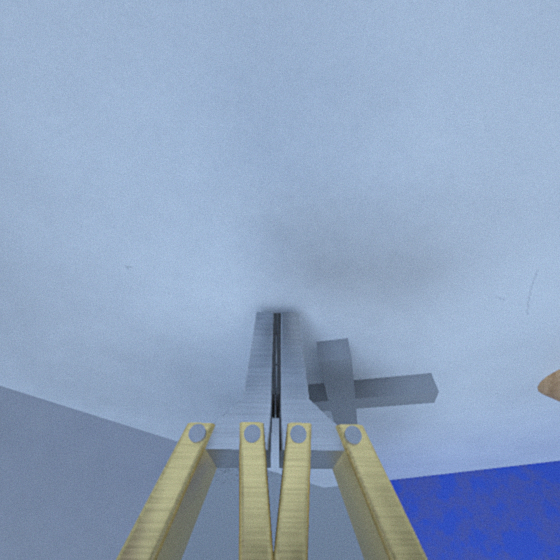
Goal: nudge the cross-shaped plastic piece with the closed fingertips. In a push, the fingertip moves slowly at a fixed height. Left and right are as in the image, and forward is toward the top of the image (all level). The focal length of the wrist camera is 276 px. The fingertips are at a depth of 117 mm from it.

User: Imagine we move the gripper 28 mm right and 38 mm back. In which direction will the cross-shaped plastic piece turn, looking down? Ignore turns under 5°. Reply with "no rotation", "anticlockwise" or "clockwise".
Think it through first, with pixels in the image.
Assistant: The push goes from (277, 328) to (331, 372).
In the image, it goes mostly right.
The center of mass is at (341, 395).
The push's line passes above the center of mass.
Pushing right, above the center of mass, turns it clockwise.
Answer: clockwise

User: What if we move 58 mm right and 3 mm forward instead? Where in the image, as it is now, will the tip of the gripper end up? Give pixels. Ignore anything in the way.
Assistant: (416, 325)

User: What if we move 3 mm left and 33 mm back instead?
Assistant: (270, 366)

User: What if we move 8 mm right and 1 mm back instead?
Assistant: (295, 330)
